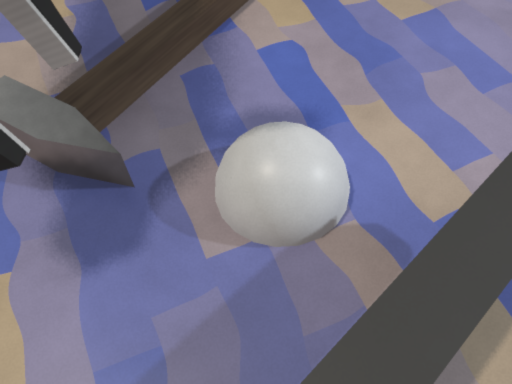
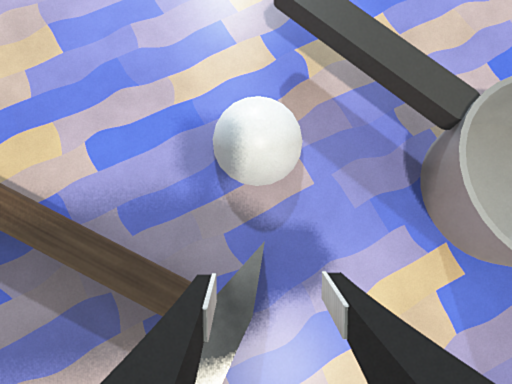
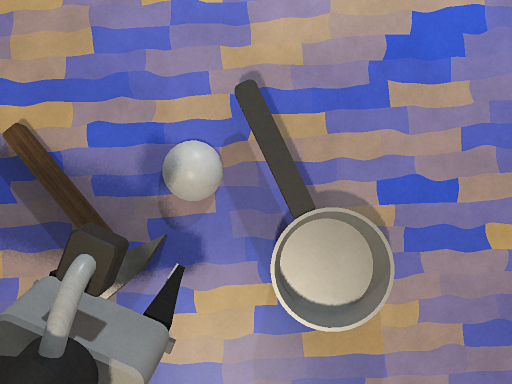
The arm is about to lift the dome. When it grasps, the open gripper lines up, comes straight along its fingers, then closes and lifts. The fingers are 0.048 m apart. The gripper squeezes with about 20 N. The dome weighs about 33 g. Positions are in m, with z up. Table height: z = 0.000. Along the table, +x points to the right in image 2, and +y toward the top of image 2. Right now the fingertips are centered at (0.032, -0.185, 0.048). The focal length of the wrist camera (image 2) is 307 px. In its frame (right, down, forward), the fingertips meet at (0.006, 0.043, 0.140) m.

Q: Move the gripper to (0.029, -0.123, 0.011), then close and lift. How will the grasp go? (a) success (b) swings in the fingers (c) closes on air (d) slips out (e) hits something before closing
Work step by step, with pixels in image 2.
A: Open fingertips: (219, 176) and (297, 176)
Their height above the table: 0.011 m
Way in: clear.
The fingers overlap it by 0.006 m from their tips.
They meet a corner or a slope.
That's too steep for friction to hold.
Answer: d
